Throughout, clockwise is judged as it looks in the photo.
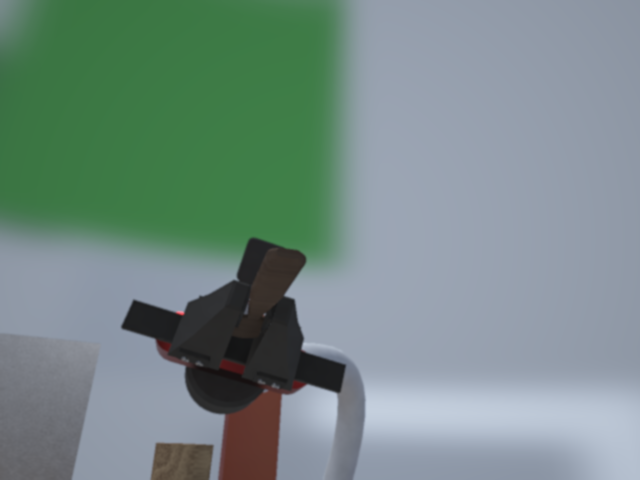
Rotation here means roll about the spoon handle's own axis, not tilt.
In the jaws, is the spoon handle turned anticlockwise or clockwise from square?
Anticlockwise
